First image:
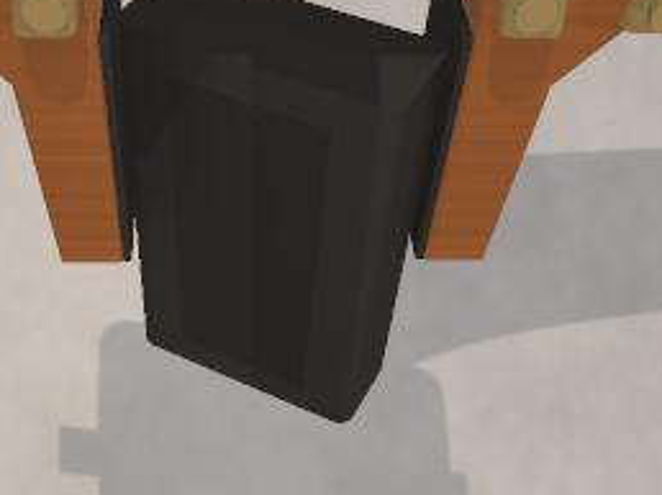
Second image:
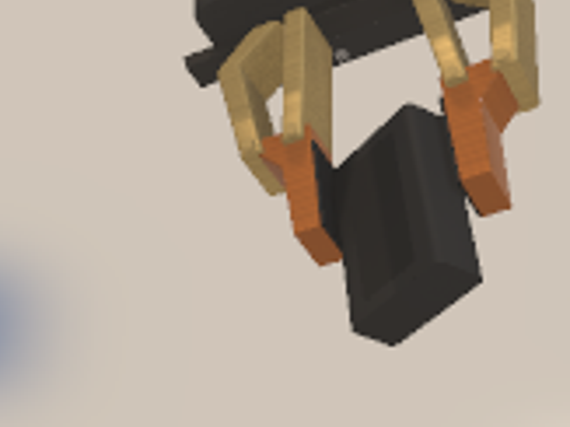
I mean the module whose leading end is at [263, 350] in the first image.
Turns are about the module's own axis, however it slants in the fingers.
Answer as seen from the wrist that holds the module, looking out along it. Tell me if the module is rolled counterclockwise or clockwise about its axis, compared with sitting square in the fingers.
clockwise

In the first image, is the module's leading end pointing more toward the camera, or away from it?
away
